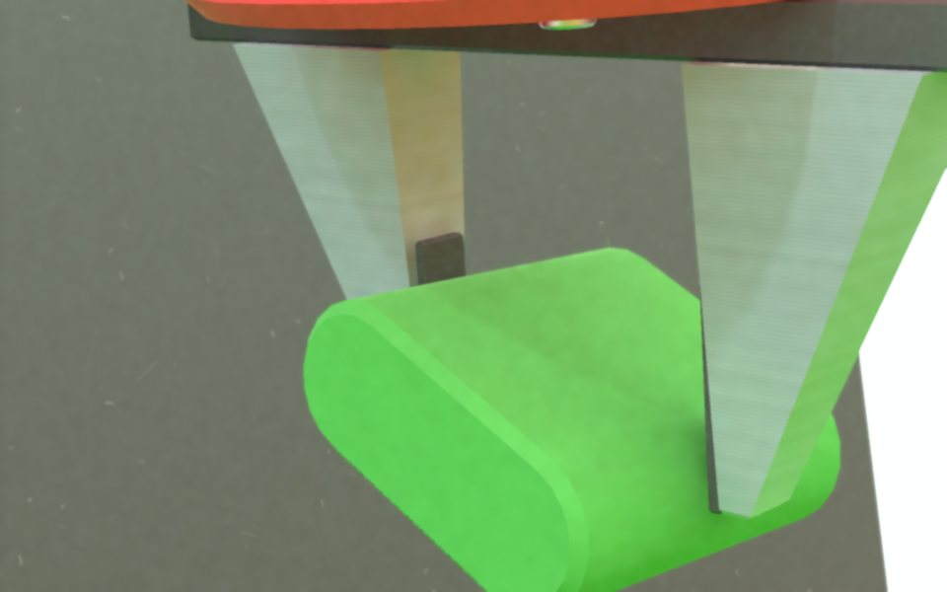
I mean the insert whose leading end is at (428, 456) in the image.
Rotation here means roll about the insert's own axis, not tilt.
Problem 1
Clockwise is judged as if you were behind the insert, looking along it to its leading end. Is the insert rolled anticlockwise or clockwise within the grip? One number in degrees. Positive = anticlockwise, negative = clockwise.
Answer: 26
